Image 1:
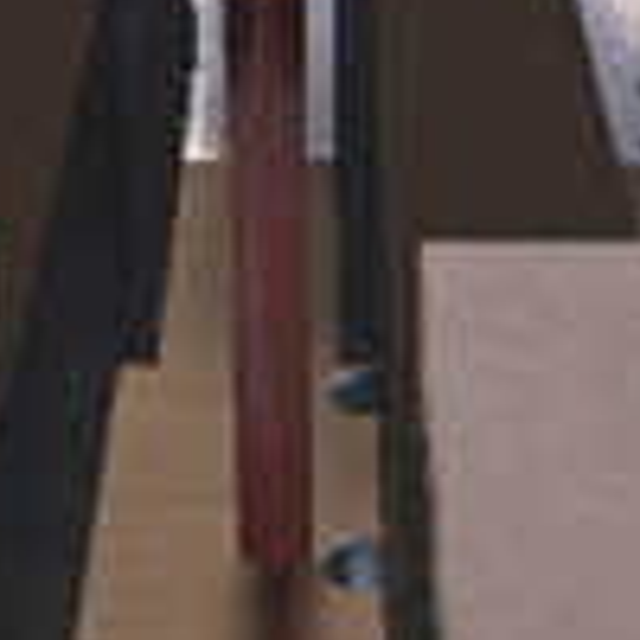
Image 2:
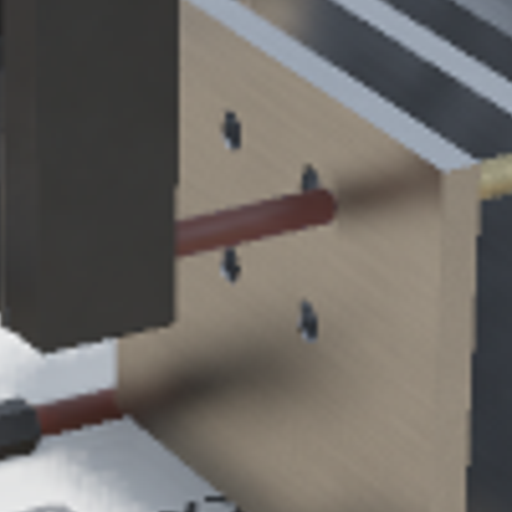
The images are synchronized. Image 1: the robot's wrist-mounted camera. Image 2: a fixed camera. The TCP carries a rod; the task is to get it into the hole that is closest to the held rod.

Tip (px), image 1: (275, 555)
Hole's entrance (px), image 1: (362, 562)
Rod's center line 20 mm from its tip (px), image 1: (269, 272)
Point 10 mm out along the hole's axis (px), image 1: (362, 423)
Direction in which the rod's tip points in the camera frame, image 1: [0.02, 0.96, 0.29]
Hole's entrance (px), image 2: (310, 186)
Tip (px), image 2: (330, 204)
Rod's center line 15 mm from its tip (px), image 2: (232, 226)
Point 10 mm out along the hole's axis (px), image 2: (245, 201)
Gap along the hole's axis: 0.2 mm
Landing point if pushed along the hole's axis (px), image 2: (331, 203)
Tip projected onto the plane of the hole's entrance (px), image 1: (275, 557)
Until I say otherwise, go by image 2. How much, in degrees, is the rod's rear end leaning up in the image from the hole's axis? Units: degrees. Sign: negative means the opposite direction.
0
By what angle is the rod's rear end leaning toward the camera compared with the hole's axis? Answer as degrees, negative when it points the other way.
0
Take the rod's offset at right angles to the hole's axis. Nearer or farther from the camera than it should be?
nearer
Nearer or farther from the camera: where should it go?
farther
